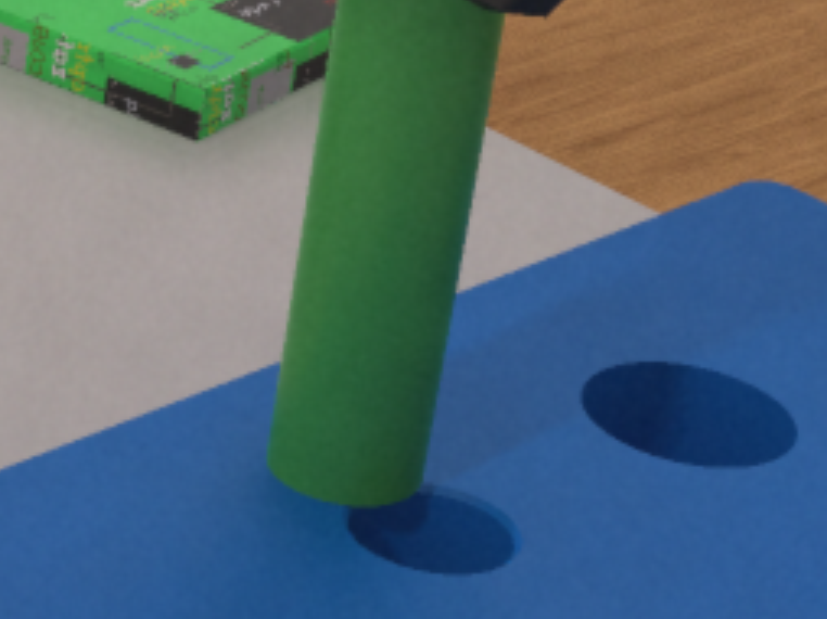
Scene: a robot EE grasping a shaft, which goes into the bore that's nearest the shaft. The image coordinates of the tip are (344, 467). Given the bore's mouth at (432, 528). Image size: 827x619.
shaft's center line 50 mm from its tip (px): (406, 99)
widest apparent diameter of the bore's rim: 168 px
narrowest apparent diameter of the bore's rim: 80 px
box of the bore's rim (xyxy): [349, 486, 515, 571]
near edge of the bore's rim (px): (425, 568)
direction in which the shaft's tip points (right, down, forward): [-0.14, 0.86, 0.50]

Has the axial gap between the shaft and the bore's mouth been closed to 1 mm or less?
yes
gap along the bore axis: 0.2 mm
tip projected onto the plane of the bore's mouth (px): (344, 468)

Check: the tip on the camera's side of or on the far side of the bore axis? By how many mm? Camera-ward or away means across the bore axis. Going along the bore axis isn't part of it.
far side, 11.0 mm

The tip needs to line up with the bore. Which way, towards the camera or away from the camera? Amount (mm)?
towards, 11.0 mm

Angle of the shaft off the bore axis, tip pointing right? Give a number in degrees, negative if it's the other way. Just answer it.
+1
